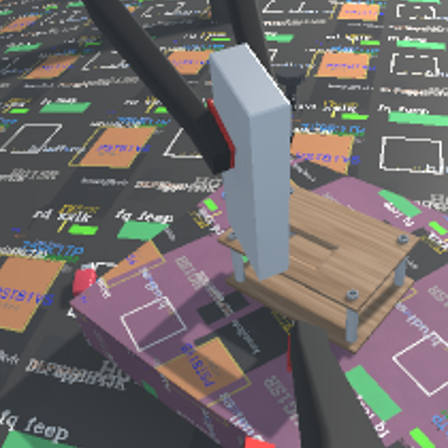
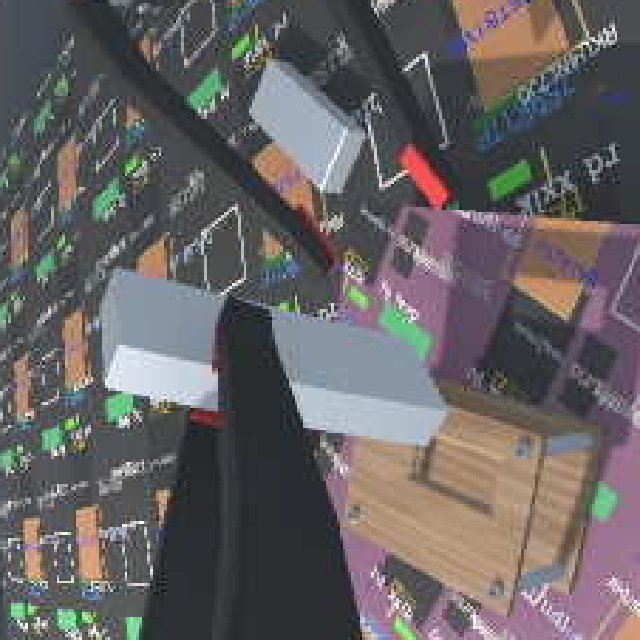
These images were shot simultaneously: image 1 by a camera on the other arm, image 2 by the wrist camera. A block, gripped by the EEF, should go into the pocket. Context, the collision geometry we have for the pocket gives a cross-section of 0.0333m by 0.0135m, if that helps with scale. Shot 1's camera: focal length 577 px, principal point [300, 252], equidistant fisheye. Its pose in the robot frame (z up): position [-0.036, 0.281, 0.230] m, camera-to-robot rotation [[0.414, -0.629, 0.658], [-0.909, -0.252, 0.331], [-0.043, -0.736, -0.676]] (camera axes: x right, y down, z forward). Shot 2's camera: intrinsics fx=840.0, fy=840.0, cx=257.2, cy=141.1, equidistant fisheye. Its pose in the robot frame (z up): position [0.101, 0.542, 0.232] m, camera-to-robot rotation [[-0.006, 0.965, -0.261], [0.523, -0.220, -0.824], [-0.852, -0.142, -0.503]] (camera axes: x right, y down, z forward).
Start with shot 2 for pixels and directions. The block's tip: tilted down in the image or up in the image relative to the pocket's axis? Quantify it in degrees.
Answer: 12° down
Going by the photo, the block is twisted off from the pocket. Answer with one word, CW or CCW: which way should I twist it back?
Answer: CCW
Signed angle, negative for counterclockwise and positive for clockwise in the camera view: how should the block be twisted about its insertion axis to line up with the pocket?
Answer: -27°
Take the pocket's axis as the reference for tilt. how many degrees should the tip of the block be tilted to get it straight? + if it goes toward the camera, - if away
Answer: -8°
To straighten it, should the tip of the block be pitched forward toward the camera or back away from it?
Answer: The tip should be pitched back away from the camera.
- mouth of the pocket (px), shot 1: [294, 242]
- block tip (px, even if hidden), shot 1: [257, 245]
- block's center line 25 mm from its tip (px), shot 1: [254, 206]
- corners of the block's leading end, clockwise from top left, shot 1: [229, 221], [254, 212], [286, 269], [260, 280]
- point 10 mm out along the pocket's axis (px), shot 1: [292, 225]
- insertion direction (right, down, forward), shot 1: [0.04, 0.74, 0.68]
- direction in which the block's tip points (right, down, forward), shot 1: [-0.03, 0.55, 0.83]
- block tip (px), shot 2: [418, 390]
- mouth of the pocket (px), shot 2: [451, 468]
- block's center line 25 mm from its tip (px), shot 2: [337, 375]
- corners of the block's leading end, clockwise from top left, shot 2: [409, 341], [449, 411], [428, 443], [392, 371]
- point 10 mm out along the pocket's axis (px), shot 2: [425, 472]
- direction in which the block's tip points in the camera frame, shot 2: [0.91, 0.29, 0.31]
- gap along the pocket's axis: 16 mm
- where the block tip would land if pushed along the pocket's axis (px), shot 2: [462, 387]
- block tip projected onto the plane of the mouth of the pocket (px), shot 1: [260, 274]
